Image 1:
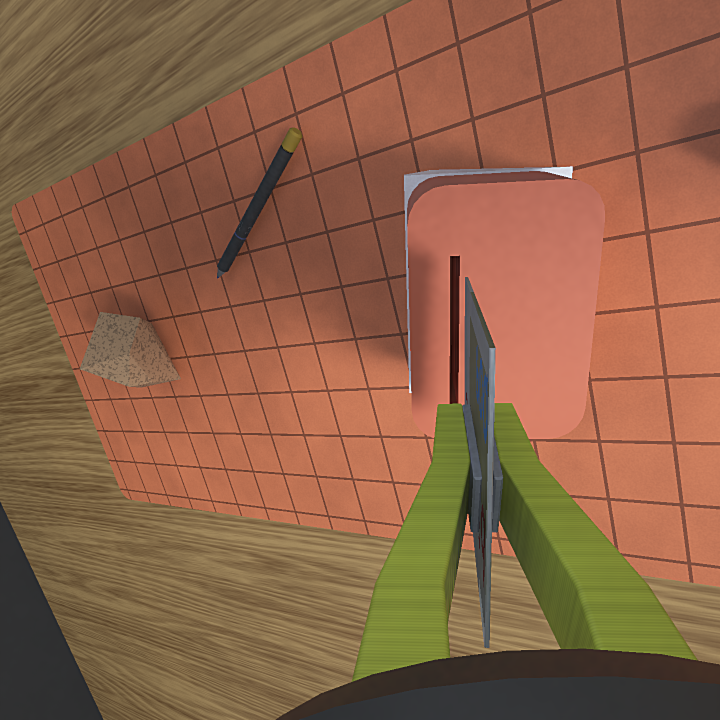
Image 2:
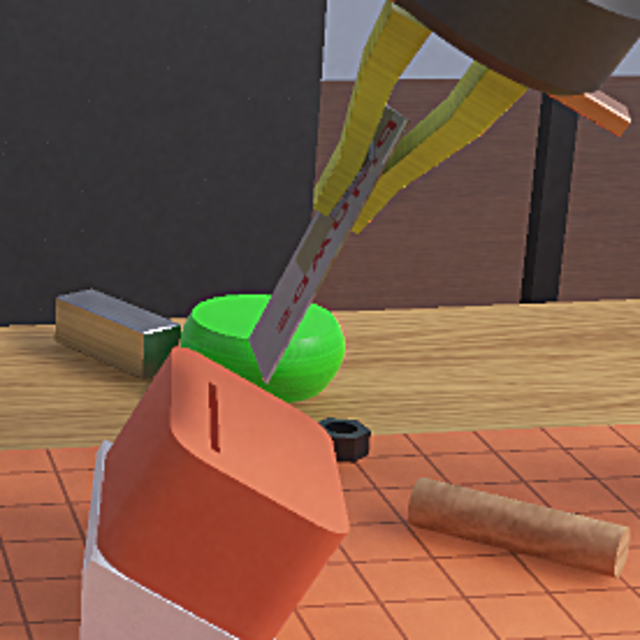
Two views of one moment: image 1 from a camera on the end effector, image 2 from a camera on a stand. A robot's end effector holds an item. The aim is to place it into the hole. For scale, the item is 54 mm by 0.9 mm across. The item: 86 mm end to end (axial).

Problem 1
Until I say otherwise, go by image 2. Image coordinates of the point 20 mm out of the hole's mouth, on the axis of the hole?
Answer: [247, 363]

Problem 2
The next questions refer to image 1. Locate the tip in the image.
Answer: [465, 364]

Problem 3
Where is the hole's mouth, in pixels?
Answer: [454, 337]

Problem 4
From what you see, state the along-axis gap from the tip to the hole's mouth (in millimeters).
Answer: 23 mm

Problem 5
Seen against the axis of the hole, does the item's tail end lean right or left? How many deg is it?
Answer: left, 2 degrees

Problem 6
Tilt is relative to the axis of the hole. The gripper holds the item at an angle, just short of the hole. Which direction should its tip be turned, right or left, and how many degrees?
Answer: Left, 2 degrees

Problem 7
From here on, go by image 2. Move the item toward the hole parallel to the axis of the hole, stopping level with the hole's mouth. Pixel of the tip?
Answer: [218, 419]

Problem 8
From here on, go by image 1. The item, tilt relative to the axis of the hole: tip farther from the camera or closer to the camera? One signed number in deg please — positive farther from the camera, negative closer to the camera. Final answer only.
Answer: 7

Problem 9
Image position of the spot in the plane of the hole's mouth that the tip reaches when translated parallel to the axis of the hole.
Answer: [459, 339]

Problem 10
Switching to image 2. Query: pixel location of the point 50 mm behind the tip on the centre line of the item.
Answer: [335, 216]

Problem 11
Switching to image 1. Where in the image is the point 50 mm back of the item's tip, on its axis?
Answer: [475, 425]

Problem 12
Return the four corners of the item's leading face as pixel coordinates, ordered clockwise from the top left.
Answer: [464, 281], [467, 281], [466, 441], [464, 441]

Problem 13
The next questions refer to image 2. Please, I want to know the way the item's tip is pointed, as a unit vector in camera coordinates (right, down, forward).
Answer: [-0.45, 0.87, 0.19]

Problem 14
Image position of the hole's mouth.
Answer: [213, 415]

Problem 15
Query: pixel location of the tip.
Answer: [257, 360]

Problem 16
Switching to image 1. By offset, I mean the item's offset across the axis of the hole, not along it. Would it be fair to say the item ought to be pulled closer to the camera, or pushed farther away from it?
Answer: pulled

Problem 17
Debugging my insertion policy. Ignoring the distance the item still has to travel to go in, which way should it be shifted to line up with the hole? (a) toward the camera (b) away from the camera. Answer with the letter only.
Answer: a

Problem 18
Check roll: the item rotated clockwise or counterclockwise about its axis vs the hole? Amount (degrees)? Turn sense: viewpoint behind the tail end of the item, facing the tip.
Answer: 0 degrees
